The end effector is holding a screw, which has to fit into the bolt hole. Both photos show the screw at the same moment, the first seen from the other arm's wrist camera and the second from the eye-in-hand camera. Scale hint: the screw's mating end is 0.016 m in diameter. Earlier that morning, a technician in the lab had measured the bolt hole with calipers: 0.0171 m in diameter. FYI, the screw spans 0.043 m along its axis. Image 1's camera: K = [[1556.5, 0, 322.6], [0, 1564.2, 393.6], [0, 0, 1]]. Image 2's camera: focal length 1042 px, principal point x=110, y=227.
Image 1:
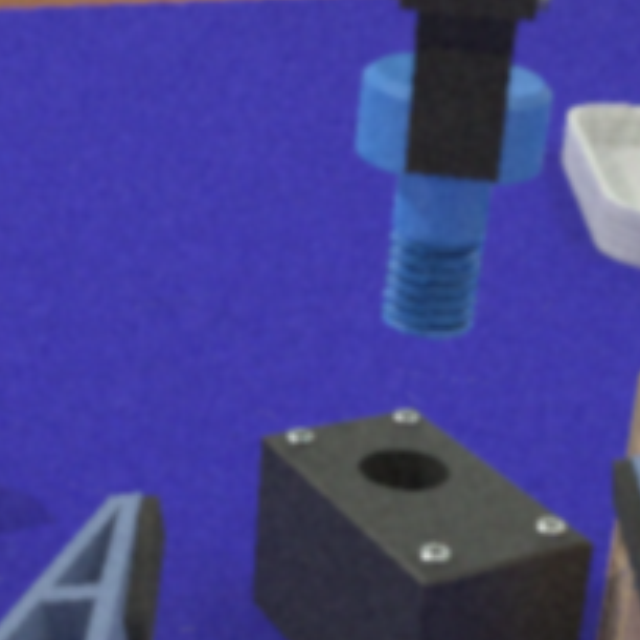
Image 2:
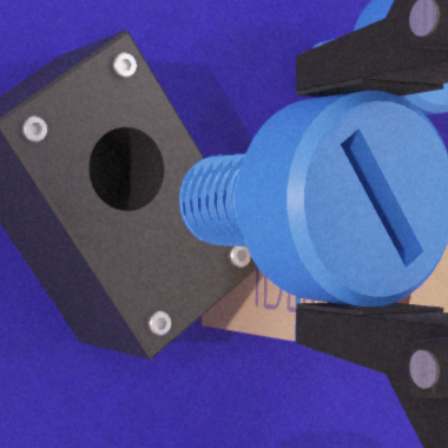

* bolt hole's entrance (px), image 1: x=404, y=469
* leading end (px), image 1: x=426, y=321
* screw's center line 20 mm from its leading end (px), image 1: x=441, y=210
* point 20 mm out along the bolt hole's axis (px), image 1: x=413, y=369
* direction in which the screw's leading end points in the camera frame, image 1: [-0.09, 0.90, 0.43]
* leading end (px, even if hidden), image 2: x=215, y=200
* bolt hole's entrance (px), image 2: x=127, y=169
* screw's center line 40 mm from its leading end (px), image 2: x=369, y=199
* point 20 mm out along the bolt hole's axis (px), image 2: x=174, y=163
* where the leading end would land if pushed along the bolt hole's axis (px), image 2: x=133, y=203
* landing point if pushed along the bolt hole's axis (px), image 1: x=410, y=488
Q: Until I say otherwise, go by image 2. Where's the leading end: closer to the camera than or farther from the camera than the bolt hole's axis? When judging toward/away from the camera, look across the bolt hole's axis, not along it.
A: farther
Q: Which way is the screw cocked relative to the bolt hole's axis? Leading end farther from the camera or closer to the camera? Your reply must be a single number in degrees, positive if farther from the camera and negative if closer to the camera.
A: -1.5
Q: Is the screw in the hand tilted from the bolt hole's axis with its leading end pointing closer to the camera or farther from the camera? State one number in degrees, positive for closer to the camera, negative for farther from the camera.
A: 1.5
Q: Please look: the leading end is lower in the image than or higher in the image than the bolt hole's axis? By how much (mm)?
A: lower, 7 mm
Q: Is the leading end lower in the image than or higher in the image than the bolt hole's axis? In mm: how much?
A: lower, 7 mm
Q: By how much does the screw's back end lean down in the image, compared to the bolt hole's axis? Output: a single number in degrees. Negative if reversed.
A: 1.3
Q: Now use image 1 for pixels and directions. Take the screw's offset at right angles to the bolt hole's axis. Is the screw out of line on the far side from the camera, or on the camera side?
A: On the camera side, 7 mm.
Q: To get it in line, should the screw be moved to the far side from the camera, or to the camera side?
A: To the far side from the camera, 7 mm.
